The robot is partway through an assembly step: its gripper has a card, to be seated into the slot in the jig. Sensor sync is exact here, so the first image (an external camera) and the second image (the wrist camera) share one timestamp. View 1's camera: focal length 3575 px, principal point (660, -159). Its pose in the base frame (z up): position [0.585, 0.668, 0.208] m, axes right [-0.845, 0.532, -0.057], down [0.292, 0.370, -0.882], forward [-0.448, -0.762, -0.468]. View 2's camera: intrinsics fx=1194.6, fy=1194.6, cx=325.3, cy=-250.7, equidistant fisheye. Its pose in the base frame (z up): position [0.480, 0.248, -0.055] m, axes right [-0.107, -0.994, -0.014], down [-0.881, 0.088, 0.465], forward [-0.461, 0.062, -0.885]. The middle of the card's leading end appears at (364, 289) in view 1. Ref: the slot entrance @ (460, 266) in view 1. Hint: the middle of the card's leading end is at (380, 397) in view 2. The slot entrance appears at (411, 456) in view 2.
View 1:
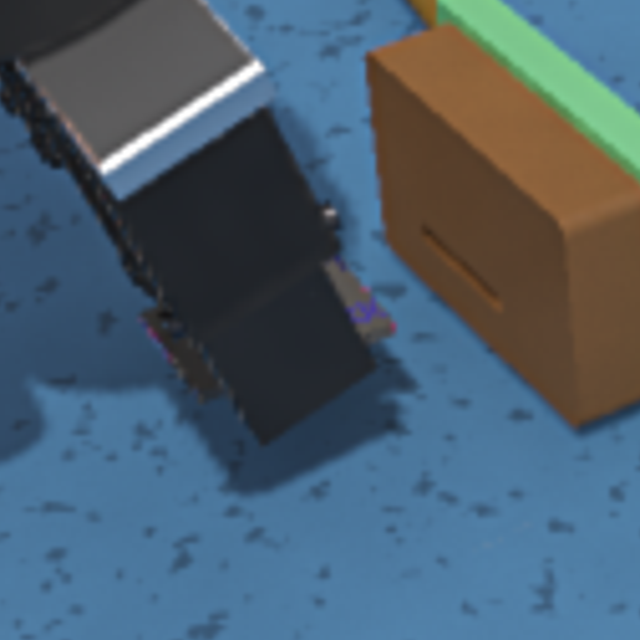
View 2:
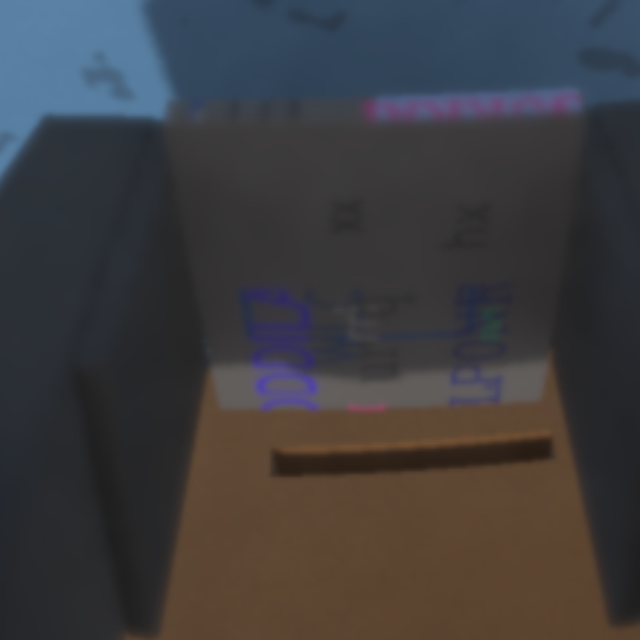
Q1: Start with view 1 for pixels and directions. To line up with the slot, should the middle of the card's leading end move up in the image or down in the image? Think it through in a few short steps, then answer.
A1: Leading end at (364, 289), slot at (460, 266)
Gap along the axis ≈ 17.4 mm
Pushed straight in, it lands at (463, 250)
Its miss has a component of 14.5 px up in the image
Scale that way ≈ 6.51 px/mm
Offset = 14.5 / 6.51 = 2.2 mm
Final answer: down

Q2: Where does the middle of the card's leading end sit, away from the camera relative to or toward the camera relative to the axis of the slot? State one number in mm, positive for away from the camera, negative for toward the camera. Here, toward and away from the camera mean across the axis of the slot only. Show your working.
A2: View 1: leading end at (364, 289), slot at (460, 266)
View 2: leading end at (380, 397), slot at (411, 456)
Let g be the gap along the axis, d the offset away from view 1's camera, and s the offset downward in view 1
s ≈ -2.2 mm
In view 1 it looks 14.9 mm out along the axis: 0.93 g + 0.36 d = 14.9
In view 2 it looks -1.8 mm across the axis (right is positive): 0.84 d - 0.55 s = -1.8
Solving: g = 17.4 mm, d = -3.6 mm
Final answer: -3.6

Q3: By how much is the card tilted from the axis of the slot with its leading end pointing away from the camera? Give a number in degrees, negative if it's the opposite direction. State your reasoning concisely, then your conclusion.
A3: If it were straight, the card would be seen about 70° from end-on
It's seen about 73° from end-on
Its tail end leans 73 - 70 = 3° away from the camera, so its leading end points toward the camera
Final answer: -3

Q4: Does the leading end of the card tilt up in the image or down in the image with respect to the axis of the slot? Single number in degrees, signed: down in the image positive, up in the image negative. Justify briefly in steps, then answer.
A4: Leading end at (364, 289)
30 mm back along its center line: (181, 353)
If it were straight, that would be at (186, 360)
The difference has a component of 8.0 px up in the image
At about 6.78 px/mm, that's 8.0 / 6.78 = 1.2 mm
Its tail end leans asin(1.2 / 30) = 2° that way, so its leading end points down in the image
Final answer: 2

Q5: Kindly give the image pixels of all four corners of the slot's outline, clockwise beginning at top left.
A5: (421, 222), (499, 296), (501, 313), (422, 238)

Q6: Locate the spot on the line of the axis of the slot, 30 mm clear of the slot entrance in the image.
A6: (288, 335)

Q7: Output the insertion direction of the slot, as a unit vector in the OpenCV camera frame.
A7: [0.85, -0.29, 0.45]

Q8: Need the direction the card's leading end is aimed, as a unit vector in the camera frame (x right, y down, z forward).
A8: [0.88, -0.27, 0.40]

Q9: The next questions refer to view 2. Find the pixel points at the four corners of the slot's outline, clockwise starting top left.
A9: (271, 447), (551, 430), (555, 459), (269, 477)

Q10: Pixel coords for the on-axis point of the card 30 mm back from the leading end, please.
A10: (374, 131)

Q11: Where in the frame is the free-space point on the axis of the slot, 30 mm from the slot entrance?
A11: (388, 258)

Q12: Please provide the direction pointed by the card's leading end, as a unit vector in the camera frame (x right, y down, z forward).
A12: [0.04, 0.88, 0.47]

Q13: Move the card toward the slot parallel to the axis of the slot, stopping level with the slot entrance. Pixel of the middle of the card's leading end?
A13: (395, 495)
